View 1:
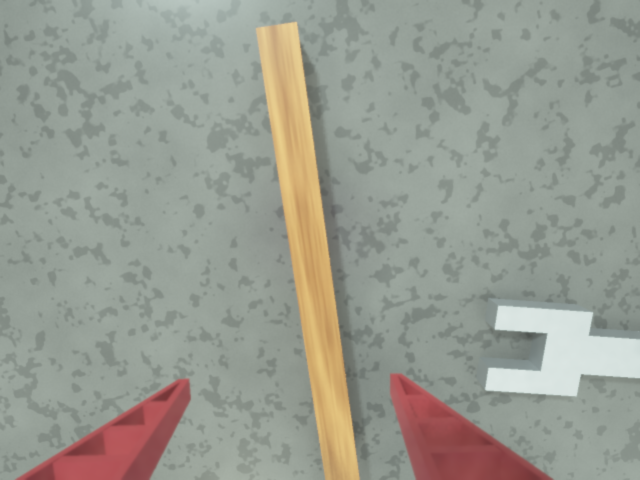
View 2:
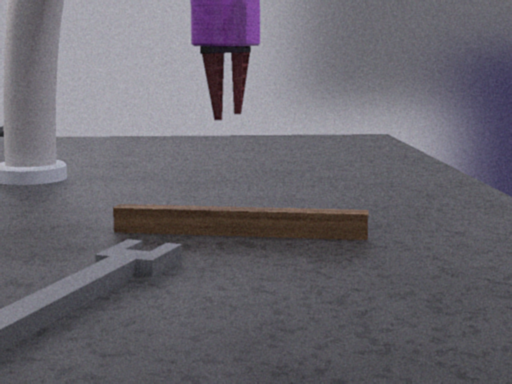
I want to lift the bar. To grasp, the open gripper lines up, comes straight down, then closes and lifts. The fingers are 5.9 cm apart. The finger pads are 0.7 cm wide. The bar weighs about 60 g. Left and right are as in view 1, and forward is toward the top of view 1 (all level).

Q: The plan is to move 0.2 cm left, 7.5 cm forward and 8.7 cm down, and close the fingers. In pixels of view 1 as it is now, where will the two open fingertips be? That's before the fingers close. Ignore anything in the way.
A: (233, 146) and (357, 143)

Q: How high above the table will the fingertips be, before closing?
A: 1.9 cm

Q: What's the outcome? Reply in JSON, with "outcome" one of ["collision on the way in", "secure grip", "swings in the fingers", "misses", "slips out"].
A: {"outcome": "secure grip"}

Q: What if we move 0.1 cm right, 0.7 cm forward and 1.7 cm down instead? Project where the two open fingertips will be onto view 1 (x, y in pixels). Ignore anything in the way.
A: (207, 341) and (384, 336)

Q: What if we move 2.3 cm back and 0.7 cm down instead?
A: (200, 442) and (384, 438)

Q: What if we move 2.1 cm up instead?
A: (162, 435) and (405, 429)

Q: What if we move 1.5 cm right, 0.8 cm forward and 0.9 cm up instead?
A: (235, 380) and (454, 375)

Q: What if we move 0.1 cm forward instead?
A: (190, 384) and (390, 379)

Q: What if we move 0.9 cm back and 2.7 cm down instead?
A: (215, 372) and (376, 368)

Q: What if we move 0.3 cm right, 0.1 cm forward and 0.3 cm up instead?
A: (197, 392) and (402, 387)

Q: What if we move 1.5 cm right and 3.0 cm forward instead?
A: (236, 292) and (445, 286)
